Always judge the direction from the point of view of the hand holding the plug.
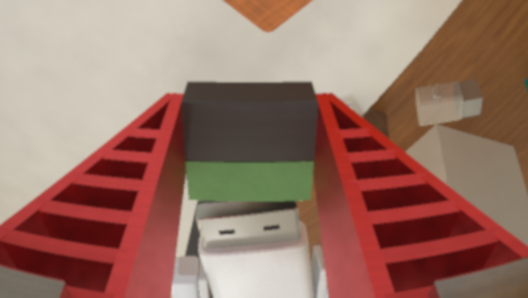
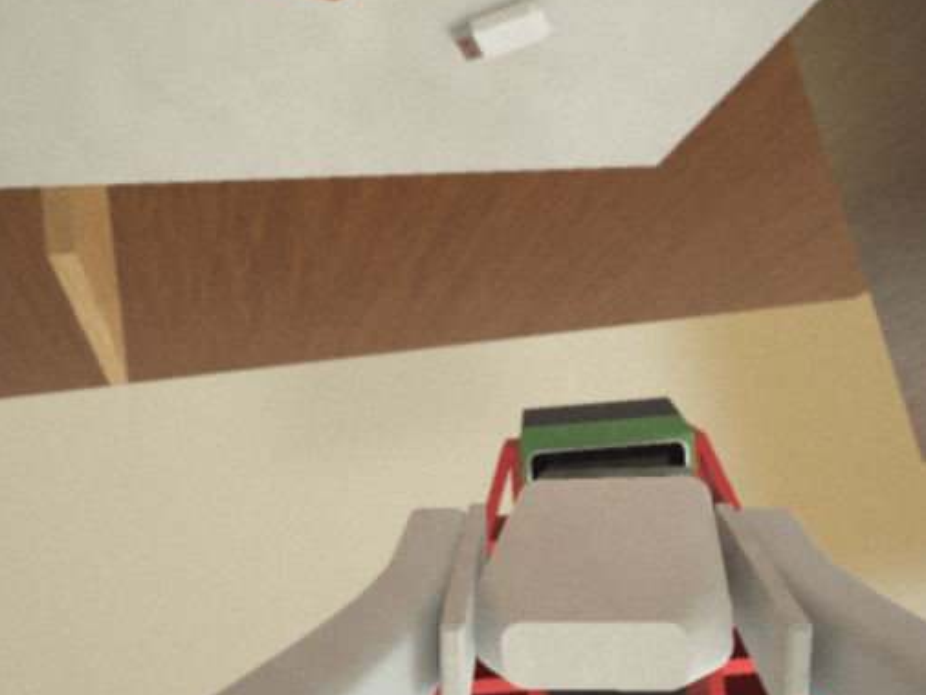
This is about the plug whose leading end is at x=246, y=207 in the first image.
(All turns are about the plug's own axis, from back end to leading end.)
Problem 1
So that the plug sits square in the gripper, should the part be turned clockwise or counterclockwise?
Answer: clockwise
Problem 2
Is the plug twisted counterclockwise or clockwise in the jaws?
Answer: counterclockwise
